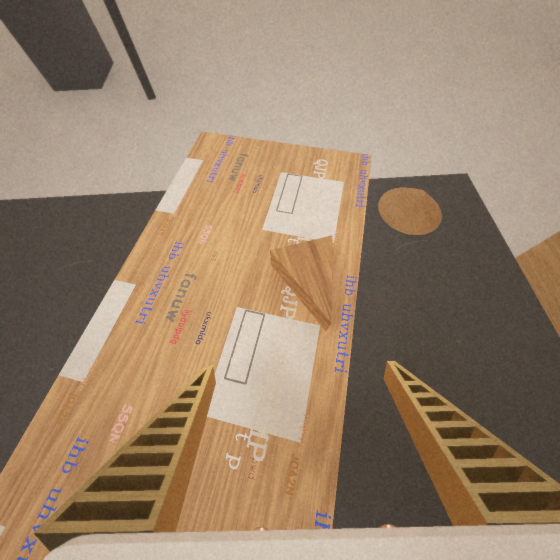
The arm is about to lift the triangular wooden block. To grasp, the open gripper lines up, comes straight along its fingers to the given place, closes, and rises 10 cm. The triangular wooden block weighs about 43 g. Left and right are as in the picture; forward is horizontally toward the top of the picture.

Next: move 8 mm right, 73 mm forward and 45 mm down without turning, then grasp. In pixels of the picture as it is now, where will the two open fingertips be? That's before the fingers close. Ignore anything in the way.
[245, 290] and [360, 287]

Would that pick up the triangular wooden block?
Yes.
